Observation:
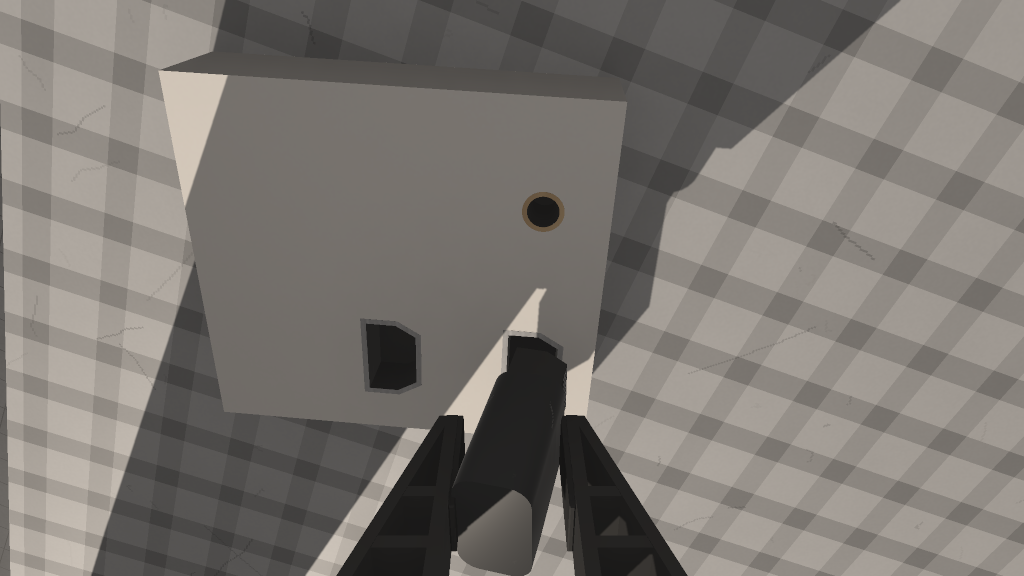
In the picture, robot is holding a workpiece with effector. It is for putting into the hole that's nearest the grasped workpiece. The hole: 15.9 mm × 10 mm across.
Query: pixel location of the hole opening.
[531, 370]
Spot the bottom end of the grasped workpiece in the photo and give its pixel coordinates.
[542, 381]
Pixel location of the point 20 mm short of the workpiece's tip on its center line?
[517, 456]
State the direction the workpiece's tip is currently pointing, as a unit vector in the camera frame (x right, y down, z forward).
[0.25, -0.54, 0.81]
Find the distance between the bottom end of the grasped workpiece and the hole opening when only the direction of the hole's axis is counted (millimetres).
5.5
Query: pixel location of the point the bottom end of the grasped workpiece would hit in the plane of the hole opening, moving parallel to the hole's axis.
[543, 365]
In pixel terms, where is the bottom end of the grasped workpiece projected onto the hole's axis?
[529, 386]
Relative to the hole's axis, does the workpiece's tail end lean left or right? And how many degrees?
10.2° left
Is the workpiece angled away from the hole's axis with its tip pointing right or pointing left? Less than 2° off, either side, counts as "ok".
Right
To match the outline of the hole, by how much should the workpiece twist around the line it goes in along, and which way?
Clockwise, 3.1°.
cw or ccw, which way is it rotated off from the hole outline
ccw
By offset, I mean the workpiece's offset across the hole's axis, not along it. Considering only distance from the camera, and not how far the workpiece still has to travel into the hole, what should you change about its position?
Move it farther from the camera
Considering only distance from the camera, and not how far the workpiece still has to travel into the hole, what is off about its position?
It is too close to the camera
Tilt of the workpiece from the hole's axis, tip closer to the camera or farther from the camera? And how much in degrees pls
5.9° closer
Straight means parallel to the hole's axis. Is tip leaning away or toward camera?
toward
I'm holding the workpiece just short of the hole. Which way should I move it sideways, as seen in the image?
Left.
